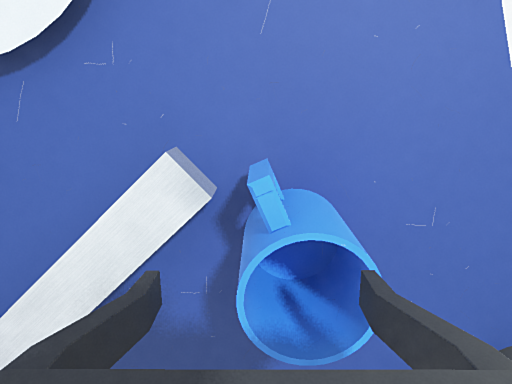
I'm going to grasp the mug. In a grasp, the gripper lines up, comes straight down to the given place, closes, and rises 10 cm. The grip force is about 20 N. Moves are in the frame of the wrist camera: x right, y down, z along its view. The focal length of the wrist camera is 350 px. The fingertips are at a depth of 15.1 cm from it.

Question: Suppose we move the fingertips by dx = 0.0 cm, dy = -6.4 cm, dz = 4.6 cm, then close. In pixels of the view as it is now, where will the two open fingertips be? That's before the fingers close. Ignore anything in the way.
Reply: (183, 152) and (336, 151)

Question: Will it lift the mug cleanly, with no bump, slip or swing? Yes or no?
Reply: No

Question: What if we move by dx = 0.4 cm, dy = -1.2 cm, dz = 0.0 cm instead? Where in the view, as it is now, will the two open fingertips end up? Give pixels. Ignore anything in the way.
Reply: (170, 260) and (369, 260)

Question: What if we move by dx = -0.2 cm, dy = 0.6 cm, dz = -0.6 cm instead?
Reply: (152, 307) and (359, 307)

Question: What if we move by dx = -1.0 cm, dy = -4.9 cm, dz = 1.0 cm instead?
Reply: (145, 176) and (331, 175)

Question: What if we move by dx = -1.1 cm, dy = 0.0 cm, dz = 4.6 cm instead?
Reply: (163, 265) and (316, 265)

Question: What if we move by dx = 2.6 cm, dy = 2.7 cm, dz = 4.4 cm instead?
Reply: (227, 314) and (382, 314)

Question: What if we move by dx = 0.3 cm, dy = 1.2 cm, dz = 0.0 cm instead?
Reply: (168, 314) and (367, 314)

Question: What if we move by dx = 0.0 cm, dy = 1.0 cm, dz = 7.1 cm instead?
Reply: (191, 273) and (326, 273)

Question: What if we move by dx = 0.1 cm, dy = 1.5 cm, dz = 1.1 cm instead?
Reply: (169, 313) and (355, 313)
